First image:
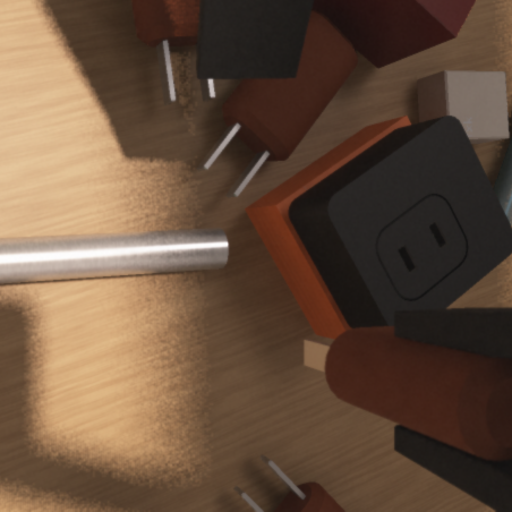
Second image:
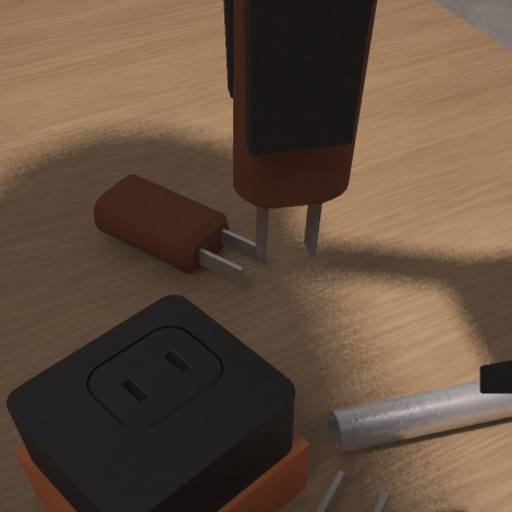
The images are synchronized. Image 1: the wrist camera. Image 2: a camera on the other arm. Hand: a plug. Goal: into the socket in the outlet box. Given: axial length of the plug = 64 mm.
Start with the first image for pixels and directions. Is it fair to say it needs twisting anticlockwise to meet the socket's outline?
Yes
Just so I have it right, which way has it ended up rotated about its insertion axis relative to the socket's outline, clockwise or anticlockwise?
Clockwise
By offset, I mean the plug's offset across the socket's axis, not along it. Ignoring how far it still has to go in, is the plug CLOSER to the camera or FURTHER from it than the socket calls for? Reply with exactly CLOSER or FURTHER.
CLOSER
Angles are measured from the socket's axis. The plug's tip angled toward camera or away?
away
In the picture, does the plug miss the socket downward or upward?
It misses downward in the picture.
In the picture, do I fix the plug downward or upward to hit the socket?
Fix it upward in the picture.
